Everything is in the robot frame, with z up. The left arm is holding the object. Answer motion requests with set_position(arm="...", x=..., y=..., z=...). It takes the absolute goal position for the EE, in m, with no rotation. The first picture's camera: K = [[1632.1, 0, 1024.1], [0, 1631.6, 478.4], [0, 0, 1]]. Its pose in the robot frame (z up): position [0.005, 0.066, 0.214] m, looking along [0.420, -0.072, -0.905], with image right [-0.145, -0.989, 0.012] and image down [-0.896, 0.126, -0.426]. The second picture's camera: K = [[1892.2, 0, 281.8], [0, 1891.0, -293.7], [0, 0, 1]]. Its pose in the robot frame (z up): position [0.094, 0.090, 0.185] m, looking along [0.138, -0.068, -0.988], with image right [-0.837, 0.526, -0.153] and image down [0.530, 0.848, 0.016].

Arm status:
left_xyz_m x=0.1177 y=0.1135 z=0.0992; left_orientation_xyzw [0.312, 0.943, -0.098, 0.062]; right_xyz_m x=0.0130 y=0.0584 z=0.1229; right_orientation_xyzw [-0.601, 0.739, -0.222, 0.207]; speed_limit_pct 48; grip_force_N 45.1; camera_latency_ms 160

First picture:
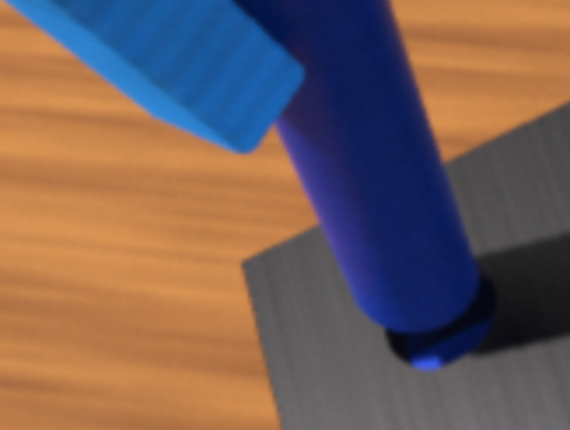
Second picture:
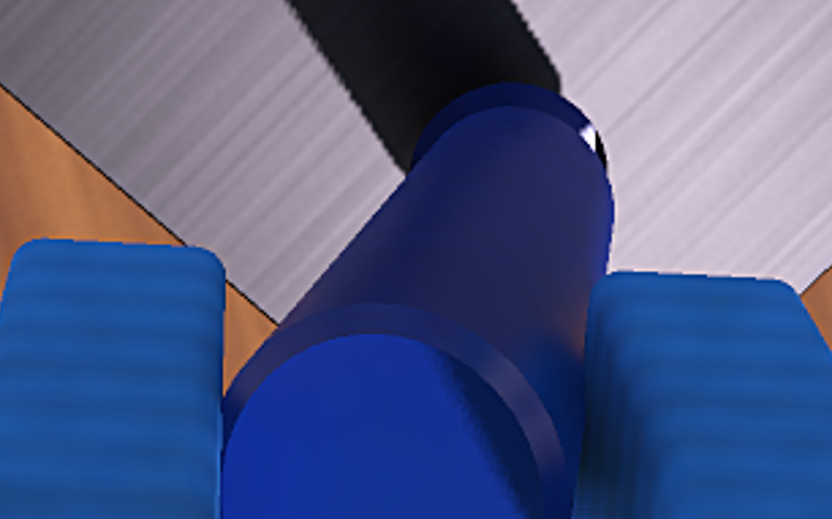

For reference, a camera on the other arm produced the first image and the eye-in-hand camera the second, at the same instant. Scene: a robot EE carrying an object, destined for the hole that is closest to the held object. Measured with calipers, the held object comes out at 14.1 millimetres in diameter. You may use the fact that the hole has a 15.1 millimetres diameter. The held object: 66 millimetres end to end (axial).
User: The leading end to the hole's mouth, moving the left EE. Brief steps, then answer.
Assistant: Now at x=0.1177 y=0.1135 z=0.0992
Move by x=0.0006 y=-0.0004 z=-0.0073
x: 0.1177 + 0.0006 = 0.1183
y: 0.1135 - 0.0004 = 0.1131
z: 0.0992 - 0.0073 = 0.0919
So: set_position(arm="left", x=0.1183, y=0.1131, z=0.0919)

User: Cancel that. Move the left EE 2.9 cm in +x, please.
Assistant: set_position(arm="left", x=0.1467, y=0.1135, z=0.0992)
